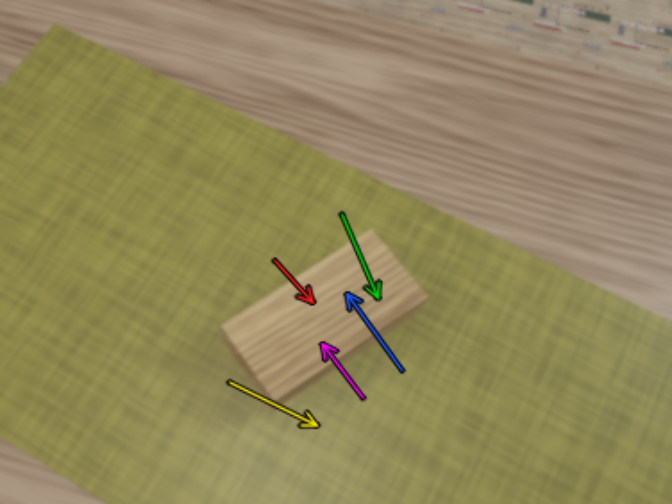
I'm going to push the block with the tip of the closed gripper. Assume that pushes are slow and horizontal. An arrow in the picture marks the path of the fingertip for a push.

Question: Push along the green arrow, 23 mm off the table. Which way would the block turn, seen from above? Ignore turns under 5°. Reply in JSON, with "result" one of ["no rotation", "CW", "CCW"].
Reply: {"result": "CW"}
